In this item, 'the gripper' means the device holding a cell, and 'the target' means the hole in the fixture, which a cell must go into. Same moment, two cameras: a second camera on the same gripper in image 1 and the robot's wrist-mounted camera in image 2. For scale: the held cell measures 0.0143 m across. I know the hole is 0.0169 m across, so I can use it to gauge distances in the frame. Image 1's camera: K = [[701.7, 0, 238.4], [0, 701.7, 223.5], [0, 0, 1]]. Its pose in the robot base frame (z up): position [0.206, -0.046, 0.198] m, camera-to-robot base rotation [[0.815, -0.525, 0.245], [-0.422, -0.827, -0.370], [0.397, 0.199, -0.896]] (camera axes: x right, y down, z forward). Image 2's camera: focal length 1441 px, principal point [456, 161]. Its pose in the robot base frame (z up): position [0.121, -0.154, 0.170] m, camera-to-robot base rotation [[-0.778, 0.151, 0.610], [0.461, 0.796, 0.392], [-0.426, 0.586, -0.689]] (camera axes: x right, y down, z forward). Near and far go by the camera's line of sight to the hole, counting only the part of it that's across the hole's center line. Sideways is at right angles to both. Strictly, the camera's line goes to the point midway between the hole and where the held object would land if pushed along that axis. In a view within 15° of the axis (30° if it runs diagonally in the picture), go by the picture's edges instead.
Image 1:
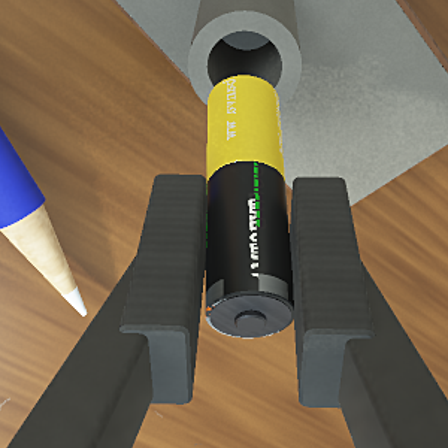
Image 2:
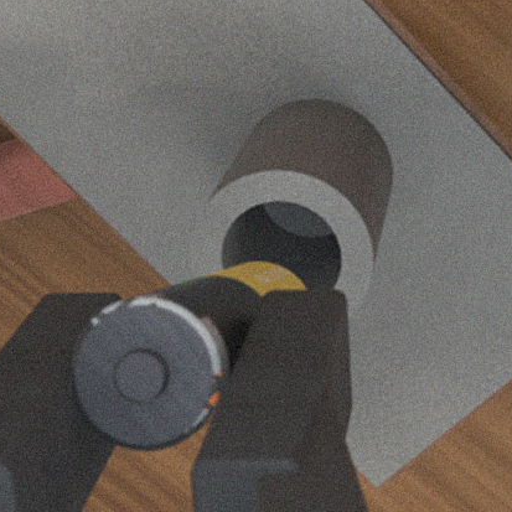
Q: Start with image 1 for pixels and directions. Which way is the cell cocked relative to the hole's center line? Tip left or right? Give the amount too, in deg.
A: left, 3°
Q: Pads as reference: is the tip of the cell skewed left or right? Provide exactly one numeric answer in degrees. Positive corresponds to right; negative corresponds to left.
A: -2
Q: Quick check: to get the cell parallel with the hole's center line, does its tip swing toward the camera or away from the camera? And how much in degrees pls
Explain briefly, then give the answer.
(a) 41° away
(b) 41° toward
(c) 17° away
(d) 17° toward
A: Tip at [243, 101]
50 mm back along its center line: [250, 317]
If it were straight, that would be at [237, 252]
The difference has a component of 73.8 px away from the camera
At about 5.12 px/mm, that's 73.8 / 5.12 = 14.4 mm
Its rear end leans asin(14.4 / 50) = 17° that way, so its tip points toward the camera
Answer: c
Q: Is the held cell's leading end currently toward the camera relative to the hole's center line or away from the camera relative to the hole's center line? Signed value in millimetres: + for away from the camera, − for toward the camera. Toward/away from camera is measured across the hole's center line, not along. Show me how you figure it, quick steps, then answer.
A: Image 1: tip at [243, 101], hole at [244, 67]
Image 2: tip at [259, 317], hole at [281, 258]
Let g be the gap along the axis, d the offset away from image 1's camera, and s the offset to the right in image 1
s ≈ 0.0 mm
In image 1 it looks 6.8 mm out along the axis: 0.38 g + 0.92 d = 6.8
In image 2 it looks 8.0 mm out along the axis: 0.38 g - 0.85 d + 0.36 s = 8.0
Solving: g = 19.5 mm, d = -0.7 mm
Answer: -0.7
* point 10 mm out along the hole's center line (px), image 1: [243, 85]
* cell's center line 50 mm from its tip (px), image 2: [143, 375]
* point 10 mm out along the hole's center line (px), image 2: [270, 284]
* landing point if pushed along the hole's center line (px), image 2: [281, 263]
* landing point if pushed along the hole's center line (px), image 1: [244, 64]
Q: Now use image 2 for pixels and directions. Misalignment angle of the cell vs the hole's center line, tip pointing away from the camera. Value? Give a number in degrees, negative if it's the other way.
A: 14
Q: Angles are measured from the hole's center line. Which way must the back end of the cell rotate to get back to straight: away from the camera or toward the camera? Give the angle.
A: Away from the camera, 14°
